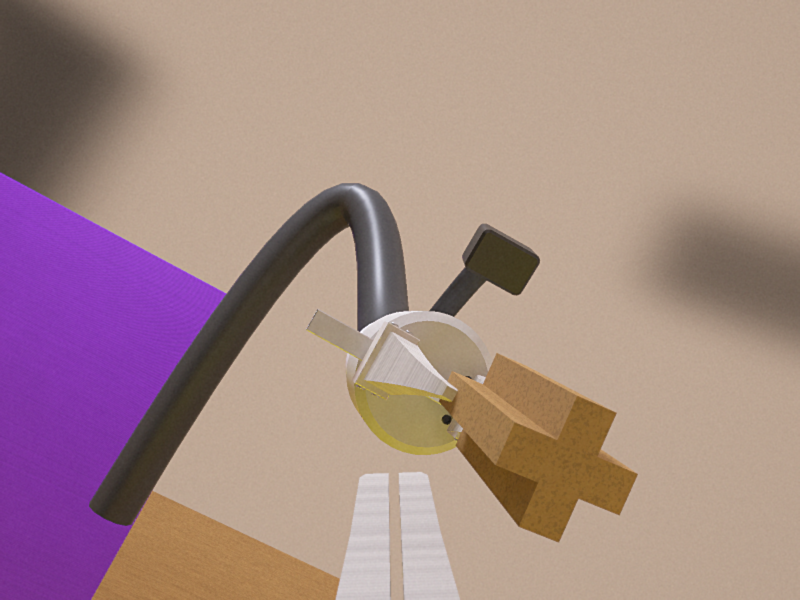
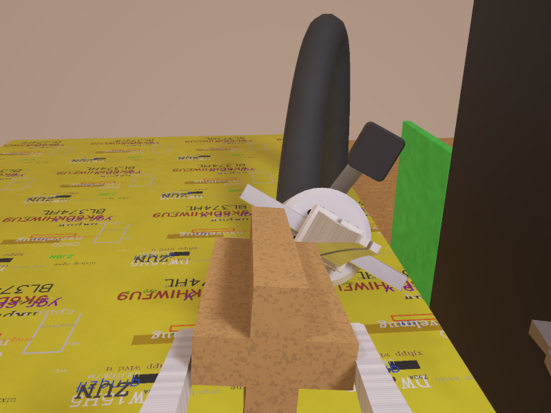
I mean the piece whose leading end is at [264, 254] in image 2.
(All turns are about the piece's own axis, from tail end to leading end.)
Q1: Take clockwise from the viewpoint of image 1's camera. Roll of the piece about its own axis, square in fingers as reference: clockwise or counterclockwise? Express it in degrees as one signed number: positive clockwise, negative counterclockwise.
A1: -5.9

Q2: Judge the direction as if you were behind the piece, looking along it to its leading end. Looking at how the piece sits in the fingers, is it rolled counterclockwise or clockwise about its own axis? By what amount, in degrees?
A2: 5.9 degrees clockwise
